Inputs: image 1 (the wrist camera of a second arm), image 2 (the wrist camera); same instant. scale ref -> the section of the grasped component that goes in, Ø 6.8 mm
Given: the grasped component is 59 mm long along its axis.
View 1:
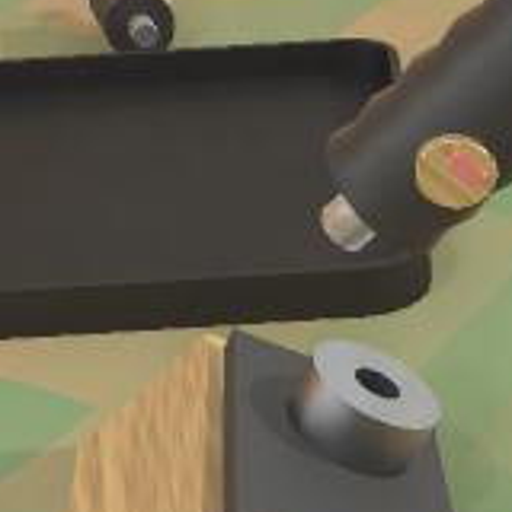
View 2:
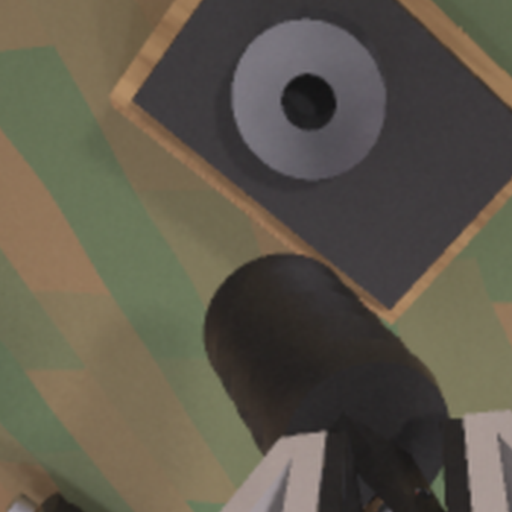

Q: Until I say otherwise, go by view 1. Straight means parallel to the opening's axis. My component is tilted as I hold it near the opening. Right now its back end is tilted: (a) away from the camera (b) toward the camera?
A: b
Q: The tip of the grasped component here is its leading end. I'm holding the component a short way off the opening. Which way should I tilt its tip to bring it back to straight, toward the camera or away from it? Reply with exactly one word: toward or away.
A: toward
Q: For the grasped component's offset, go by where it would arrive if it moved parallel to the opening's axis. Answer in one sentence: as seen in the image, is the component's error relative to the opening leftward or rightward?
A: Its error is leftward.
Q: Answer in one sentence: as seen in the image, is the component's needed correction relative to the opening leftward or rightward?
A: Its needed correction is rightward.
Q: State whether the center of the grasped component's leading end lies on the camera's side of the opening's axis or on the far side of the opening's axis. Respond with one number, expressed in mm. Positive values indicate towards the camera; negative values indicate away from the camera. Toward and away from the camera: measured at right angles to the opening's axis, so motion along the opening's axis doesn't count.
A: 14.0
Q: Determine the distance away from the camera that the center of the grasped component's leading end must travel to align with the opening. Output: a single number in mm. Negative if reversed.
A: 14.0
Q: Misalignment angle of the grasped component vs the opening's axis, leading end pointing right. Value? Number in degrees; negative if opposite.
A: -18
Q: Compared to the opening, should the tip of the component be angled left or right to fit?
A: Right.
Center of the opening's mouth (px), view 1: x=377, y=383
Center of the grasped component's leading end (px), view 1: x=340, y=229
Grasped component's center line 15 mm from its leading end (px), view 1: x=421, y=158
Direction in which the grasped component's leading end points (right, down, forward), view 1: [-0.66, 0.49, 0.57]
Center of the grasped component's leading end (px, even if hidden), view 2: x=264, y=307
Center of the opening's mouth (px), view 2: x=308, y=102
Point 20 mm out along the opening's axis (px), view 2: x=297, y=142
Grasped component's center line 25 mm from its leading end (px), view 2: x=321, y=383
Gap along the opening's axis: 23.3 mm
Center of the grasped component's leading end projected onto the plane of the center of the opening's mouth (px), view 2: x=280, y=244
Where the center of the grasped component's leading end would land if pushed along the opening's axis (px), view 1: x=265, y=373
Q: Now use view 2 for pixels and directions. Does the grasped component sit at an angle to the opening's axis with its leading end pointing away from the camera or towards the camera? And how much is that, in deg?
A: 9 degrees away
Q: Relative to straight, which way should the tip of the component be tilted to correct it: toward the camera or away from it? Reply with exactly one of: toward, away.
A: toward
